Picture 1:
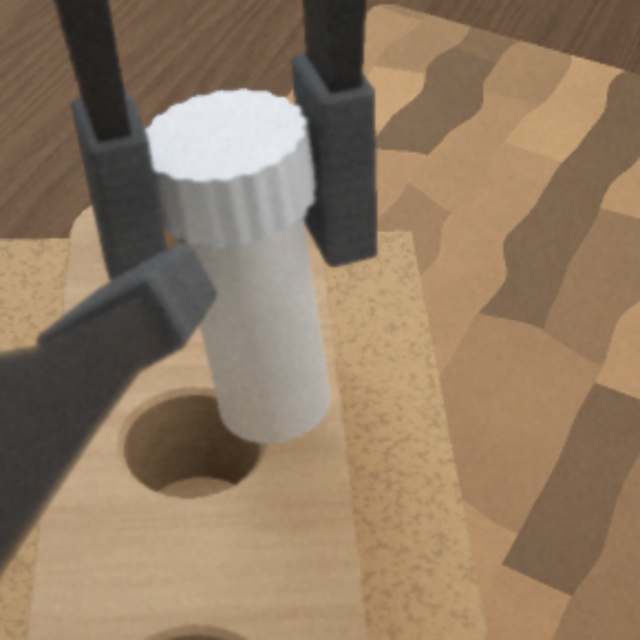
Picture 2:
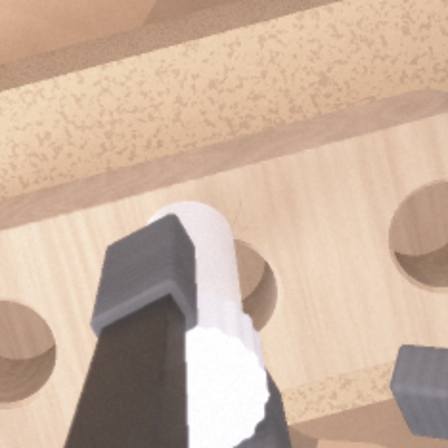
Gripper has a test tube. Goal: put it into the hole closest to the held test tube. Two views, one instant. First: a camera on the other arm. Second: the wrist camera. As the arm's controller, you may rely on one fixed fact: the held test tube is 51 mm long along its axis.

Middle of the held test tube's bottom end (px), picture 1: (276, 407)
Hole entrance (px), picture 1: (192, 440)
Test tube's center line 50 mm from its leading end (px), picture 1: (223, 139)
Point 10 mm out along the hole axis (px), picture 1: (189, 397)
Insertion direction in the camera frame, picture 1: [-0.04, 0.69, 0.72]
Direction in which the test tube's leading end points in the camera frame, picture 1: [0.10, 0.73, 0.68]
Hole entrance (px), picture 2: (223, 295)
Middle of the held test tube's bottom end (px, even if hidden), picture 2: (187, 241)
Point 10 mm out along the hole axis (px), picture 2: (227, 313)
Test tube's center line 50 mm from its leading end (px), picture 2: (190, 390)
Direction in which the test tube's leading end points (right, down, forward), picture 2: [0.00, -0.29, 0.96]
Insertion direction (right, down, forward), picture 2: [-0.03, -0.15, 0.99]
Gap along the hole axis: 0.003 m
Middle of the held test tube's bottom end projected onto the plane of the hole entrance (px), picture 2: (187, 237)
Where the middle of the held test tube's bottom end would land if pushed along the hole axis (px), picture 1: (276, 419)

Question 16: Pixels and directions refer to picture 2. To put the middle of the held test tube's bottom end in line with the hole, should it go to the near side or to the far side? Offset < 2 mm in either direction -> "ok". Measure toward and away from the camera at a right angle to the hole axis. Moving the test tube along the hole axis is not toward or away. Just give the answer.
Far side

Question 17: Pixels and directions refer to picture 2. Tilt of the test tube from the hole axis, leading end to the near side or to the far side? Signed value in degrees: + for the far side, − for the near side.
-8

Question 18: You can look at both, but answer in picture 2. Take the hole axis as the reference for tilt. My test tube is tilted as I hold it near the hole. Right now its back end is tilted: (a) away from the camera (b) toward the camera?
a

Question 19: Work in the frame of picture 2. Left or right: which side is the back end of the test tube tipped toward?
Left

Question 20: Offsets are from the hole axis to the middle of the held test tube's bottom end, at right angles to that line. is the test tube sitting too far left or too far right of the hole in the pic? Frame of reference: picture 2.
too far left

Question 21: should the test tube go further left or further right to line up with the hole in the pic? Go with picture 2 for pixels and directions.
further right

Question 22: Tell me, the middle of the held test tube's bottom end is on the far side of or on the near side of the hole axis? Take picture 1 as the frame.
Far side

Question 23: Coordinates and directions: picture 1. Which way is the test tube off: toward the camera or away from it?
Away from the camera, 4 mm.
